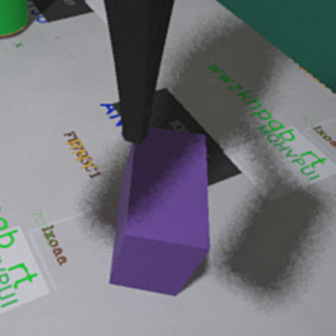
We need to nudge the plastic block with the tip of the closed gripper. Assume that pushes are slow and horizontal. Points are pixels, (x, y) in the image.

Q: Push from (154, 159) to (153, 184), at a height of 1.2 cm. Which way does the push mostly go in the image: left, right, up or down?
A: down

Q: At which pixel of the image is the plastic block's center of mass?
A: (156, 211)

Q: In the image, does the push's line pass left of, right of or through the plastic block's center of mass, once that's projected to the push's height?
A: Through it

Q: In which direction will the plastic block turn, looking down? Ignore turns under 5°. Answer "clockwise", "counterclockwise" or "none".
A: none
